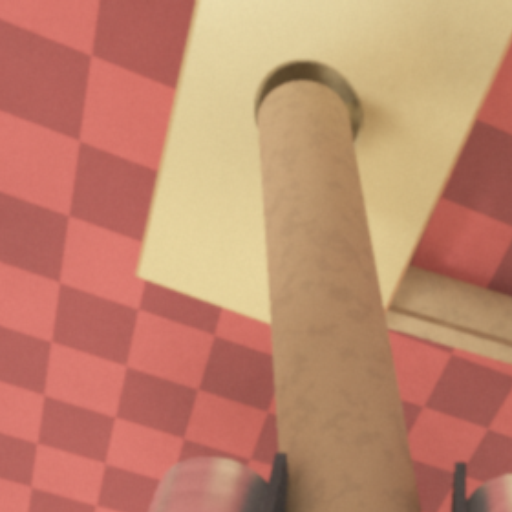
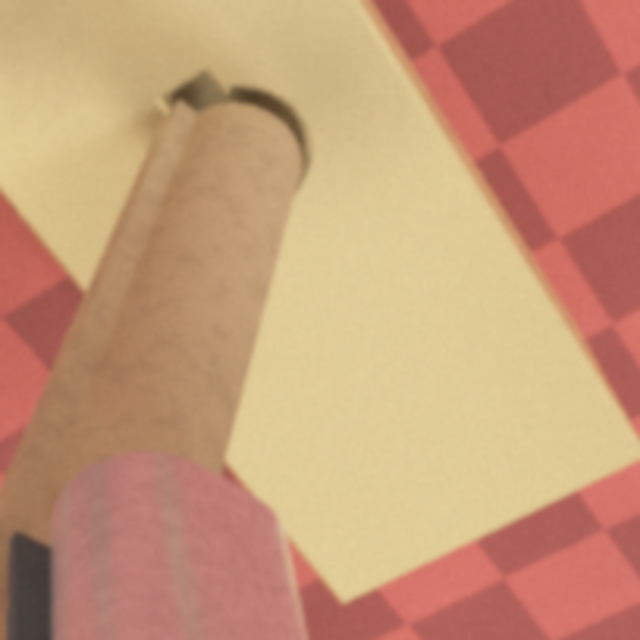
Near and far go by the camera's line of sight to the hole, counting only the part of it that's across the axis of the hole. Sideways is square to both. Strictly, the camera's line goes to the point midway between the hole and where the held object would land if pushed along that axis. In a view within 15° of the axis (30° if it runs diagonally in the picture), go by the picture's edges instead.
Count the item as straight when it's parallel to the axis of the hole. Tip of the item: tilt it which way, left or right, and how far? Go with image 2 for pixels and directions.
15.5° to the left
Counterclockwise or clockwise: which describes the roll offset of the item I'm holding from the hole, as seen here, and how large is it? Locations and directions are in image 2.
Counterclockwise, 20.4°.
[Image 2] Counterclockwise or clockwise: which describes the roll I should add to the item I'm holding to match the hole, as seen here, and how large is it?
Clockwise, 20.4°.
